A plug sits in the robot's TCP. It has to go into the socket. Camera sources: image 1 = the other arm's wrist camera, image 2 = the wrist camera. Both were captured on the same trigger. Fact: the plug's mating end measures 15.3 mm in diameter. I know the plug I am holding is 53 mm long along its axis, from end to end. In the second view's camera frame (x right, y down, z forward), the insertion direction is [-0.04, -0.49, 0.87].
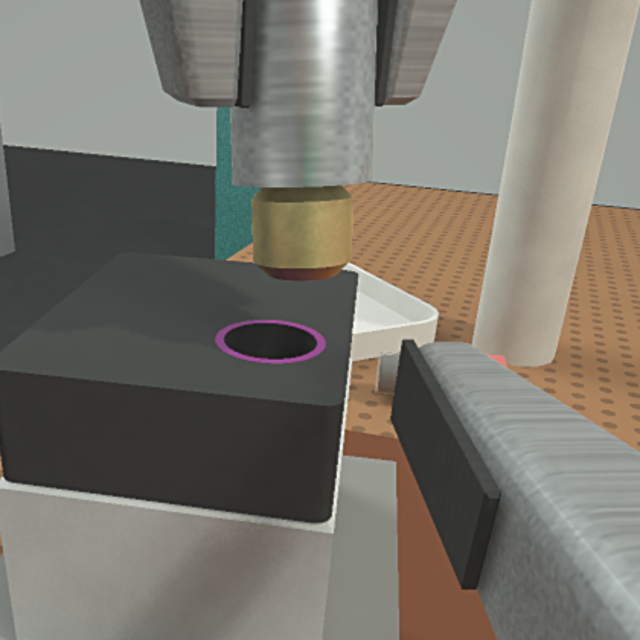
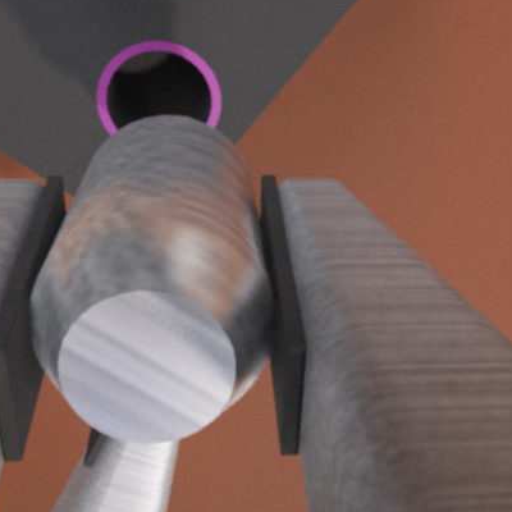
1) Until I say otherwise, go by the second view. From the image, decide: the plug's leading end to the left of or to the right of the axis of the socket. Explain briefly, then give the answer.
Tip at (174, 164), socket at (159, 101)
Gap along the axis ≈ 12.6 mm
Pushed straight in, it lands at (176, 129)
Its miss has a component of 20.7 px right
Scale that way ≈ 6.64 px/mm
Offset = 20.7 / 6.64 = 3.1 mm
Final answer: right

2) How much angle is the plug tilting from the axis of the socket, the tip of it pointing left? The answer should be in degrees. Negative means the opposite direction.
-1

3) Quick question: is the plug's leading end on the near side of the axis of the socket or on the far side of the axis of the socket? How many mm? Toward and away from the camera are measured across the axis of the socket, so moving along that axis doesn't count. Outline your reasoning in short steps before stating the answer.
The second view: tip at (174, 164), socket at (159, 101)
The first view: tip at (302, 274), socket at (270, 340)
Let g be the gap along the axis, d the offset away from the second view's camera, and s the offset to the right in the second view
s ≈ 3.1 mm
In the second view it looks 8.2 mm out along the axis: 0.35 g + 0.93 d - 0.03 s = 8.2
In the first view it looks 10.6 mm out along the axis: 0.92 g - 0.36 d + 0.15 s = 10.6
Solving: g = 12.6 mm, d = 4.2 mm
Final answer: far side, 4.2 mm

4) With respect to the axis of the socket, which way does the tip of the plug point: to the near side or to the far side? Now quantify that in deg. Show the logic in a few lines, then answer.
Tip at (174, 164)
50 mm back along its center line: (150, 349)
If it were straight, that would be at (153, 417)
The difference has a component of 63.0 px to the near side
At about 9.42 px/mm, that's 63.0 / 9.42 = 6.7 mm
Its tail end leans asin(6.7 / 50) = 8° that way, so its tip points to the far side
Final answer: far side, 8 deg
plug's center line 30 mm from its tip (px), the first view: (301, 65)
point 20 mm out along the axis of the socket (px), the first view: (276, 222)
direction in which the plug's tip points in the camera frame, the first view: [0.03, 0.94, 0.33]
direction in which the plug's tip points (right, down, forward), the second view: [-0.05, -0.37, 0.93]
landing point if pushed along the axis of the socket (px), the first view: (297, 347)

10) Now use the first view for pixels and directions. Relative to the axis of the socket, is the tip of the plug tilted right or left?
right

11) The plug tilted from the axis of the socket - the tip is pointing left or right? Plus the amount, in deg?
right, 4 deg

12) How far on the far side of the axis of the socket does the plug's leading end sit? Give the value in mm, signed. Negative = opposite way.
-2.5

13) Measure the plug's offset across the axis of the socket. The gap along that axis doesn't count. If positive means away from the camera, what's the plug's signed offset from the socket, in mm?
-2.5 mm
